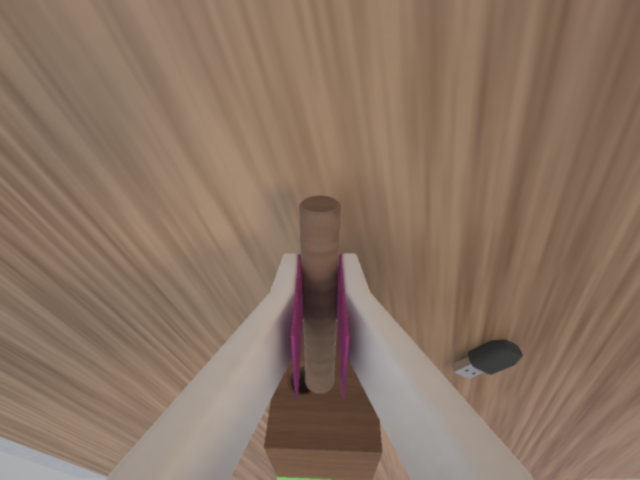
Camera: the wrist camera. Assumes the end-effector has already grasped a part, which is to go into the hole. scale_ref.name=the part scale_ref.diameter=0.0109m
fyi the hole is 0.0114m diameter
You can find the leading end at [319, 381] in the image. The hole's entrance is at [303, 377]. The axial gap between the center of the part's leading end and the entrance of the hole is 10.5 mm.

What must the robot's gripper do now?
Swing the part's rear end 2° left and 10° closer to the camera, pivoting on its leading end. Shift the part 6.4 mm left and 6.8 mm farther from the camera. Then push it straight in.

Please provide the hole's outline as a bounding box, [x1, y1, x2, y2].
[289, 364, 317, 391]

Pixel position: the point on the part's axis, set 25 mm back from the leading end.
[319, 336]

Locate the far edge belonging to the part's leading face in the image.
[318, 370]

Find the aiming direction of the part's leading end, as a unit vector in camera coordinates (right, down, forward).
[0.00, 0.84, 0.54]

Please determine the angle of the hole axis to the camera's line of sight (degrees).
25

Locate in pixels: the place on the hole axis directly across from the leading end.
[302, 365]

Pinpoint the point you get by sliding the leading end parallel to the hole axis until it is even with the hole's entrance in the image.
[320, 392]
